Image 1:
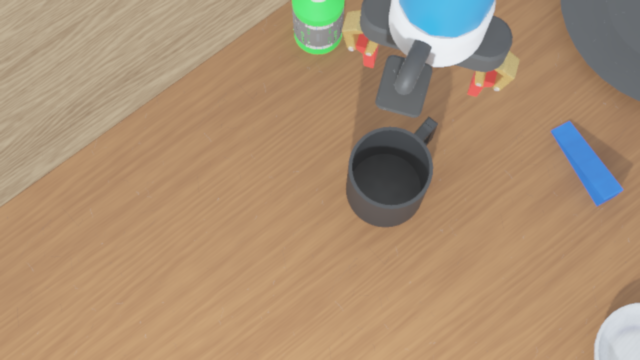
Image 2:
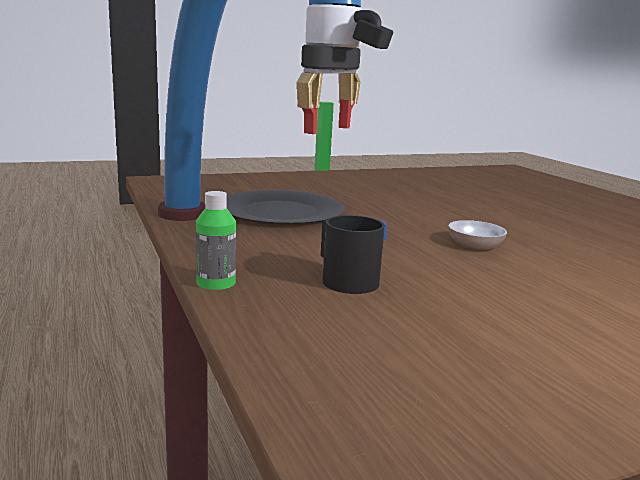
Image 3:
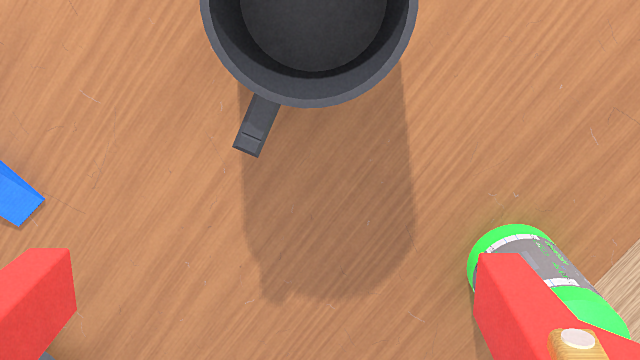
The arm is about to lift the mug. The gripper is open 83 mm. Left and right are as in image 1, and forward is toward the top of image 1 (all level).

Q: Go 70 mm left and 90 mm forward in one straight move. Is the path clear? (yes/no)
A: yes
